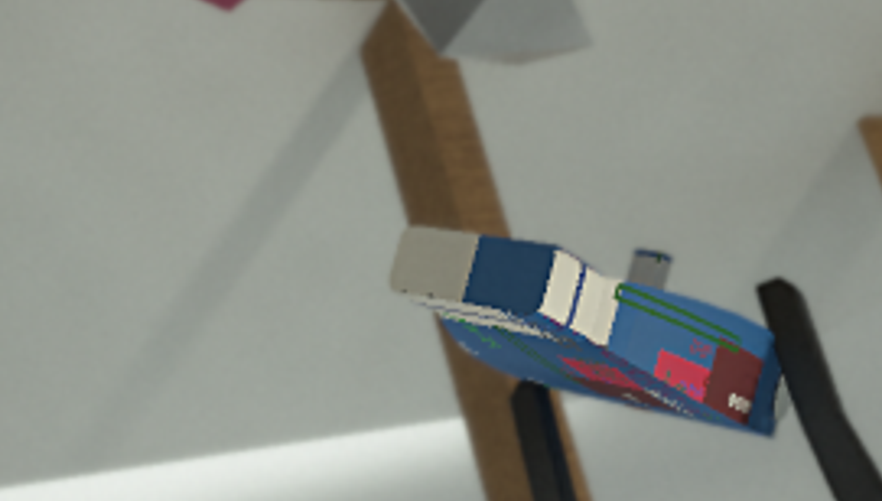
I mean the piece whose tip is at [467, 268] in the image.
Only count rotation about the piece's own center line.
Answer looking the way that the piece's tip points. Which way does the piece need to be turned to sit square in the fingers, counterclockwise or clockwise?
Clockwise

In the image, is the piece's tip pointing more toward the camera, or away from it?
Toward

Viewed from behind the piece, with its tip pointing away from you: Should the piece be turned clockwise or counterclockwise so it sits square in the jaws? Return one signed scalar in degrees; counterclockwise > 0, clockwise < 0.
-32

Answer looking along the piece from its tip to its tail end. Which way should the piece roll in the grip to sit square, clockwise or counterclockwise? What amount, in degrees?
32° counterclockwise
